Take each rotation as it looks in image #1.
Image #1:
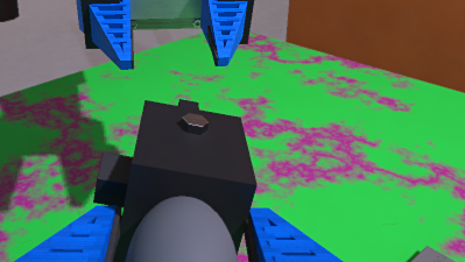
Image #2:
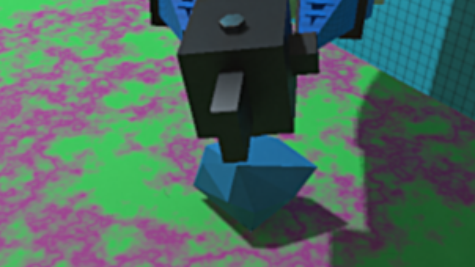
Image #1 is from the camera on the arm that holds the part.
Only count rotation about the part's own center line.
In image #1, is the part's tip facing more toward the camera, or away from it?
away
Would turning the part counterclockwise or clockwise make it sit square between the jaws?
counterclockwise
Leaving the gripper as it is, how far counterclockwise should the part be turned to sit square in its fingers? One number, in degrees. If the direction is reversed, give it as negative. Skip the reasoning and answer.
10
